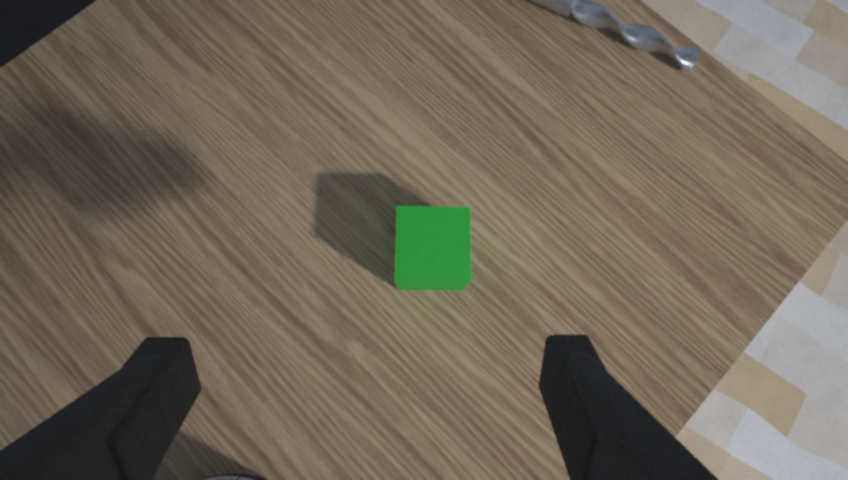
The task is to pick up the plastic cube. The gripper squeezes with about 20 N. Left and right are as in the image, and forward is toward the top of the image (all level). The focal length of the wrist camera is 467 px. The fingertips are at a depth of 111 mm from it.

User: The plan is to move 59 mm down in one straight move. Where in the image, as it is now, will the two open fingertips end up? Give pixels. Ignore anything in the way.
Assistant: [270, 361] and [497, 359]

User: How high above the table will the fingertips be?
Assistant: 47 mm

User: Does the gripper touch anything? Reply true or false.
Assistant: false
